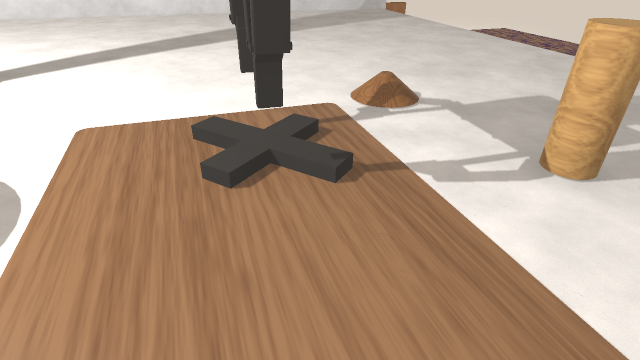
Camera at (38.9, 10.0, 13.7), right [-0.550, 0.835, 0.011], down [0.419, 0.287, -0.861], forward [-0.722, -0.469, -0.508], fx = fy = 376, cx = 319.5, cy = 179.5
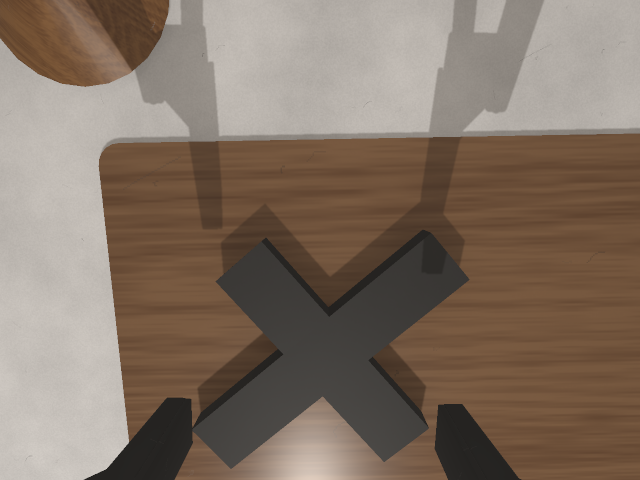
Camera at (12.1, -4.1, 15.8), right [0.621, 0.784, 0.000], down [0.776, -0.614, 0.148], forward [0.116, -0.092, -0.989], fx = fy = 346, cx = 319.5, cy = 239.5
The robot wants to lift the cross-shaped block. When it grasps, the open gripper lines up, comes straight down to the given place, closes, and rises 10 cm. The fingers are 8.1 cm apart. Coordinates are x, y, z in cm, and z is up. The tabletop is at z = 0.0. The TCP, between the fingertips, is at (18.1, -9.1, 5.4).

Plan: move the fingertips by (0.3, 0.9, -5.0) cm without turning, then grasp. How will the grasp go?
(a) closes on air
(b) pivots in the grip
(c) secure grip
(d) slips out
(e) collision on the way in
c

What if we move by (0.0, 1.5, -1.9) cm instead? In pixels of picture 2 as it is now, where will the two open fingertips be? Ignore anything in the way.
(240, 365) and (451, 370)

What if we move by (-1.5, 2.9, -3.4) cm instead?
(250, 300) and (444, 304)

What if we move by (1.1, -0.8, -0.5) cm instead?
(202, 445) and (430, 450)
